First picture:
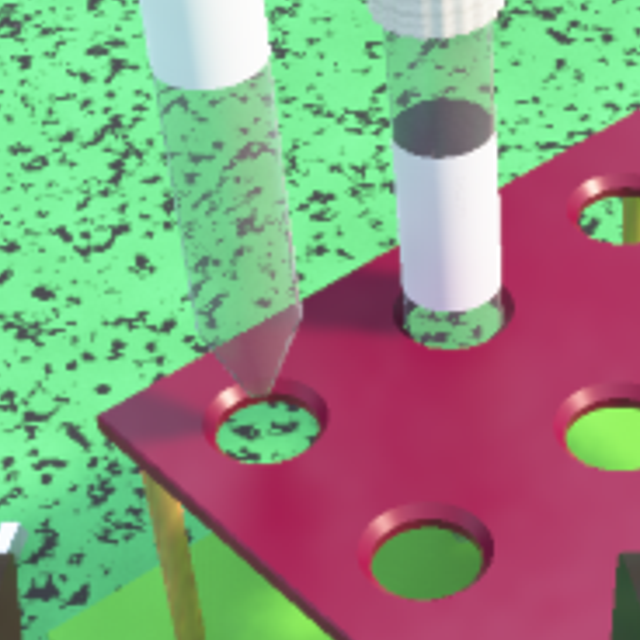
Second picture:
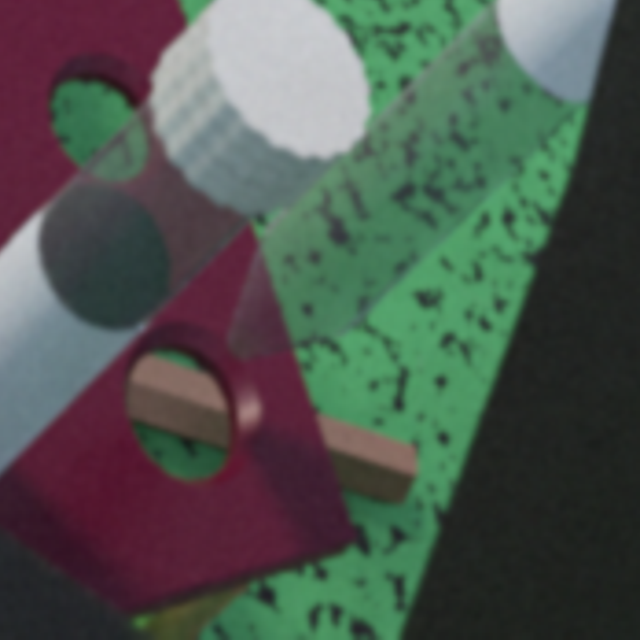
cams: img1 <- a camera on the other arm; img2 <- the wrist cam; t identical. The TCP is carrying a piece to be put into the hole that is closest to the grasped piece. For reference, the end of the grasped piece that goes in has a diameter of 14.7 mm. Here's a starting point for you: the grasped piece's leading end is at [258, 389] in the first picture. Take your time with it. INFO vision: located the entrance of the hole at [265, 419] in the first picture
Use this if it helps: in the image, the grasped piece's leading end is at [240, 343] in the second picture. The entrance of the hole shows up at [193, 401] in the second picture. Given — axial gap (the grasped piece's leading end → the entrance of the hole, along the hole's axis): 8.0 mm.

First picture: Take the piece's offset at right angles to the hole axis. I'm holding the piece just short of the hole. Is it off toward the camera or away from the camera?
It's off toward the camera.
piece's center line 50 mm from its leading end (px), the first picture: [215, 93]
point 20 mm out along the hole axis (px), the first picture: [250, 314]
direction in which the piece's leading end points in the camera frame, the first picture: [0.09, 0.70, 0.71]
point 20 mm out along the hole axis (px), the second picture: [300, 296]
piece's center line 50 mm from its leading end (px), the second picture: [518, 72]
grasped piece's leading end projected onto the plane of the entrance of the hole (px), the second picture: [199, 384]
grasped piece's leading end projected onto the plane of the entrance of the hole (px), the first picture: [264, 430]
